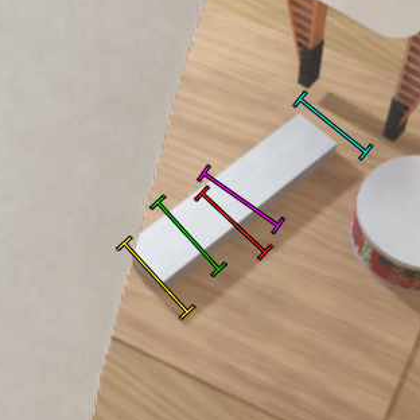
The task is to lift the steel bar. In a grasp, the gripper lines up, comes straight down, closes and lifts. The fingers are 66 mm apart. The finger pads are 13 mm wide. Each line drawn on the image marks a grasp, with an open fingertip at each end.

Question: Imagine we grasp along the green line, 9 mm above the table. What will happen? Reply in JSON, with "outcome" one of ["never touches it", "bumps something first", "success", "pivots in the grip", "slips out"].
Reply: {"outcome": "pivots in the grip"}
